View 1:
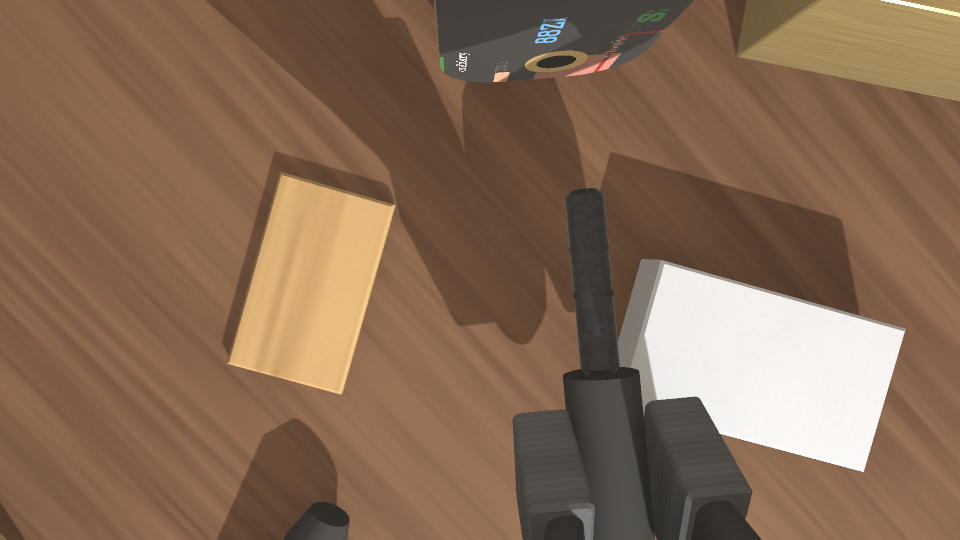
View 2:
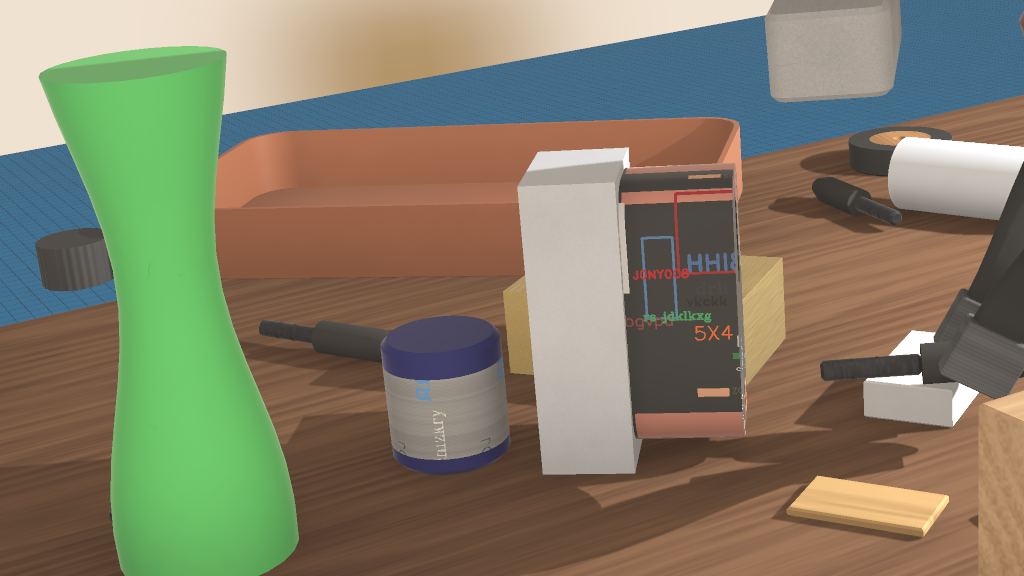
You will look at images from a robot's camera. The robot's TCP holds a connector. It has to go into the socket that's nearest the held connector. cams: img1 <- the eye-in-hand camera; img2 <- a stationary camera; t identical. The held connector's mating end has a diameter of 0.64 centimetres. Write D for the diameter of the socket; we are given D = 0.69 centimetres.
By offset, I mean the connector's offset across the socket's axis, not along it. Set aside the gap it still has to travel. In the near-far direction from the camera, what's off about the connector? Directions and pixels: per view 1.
It's too near the camera.
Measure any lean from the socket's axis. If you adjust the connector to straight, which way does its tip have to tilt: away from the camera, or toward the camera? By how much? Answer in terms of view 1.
Toward the camera, 3.1 degrees
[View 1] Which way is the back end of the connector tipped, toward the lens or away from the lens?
Toward the lens
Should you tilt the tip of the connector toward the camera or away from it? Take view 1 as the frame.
toward
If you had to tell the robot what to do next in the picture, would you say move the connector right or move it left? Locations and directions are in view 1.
I'd say move it left.
